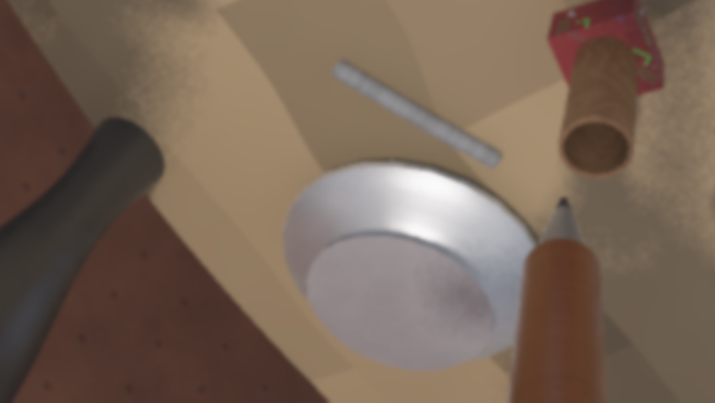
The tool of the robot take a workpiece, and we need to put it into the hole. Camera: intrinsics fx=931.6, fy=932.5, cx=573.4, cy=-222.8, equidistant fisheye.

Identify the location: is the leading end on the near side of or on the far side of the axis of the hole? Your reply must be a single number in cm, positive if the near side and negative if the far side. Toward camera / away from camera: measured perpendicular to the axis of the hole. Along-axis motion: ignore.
-0.28

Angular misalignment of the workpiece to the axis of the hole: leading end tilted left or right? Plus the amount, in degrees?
3 degrees left

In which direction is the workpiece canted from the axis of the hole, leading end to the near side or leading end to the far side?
far side

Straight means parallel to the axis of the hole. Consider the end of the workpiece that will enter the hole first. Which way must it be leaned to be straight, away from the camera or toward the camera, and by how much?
Toward the camera, 11°
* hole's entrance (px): (596, 148)
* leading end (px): (563, 199)
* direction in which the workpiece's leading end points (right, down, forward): [0.00, -0.01, 1.00]
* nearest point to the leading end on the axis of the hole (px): (590, 193)
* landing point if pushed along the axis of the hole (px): (570, 154)
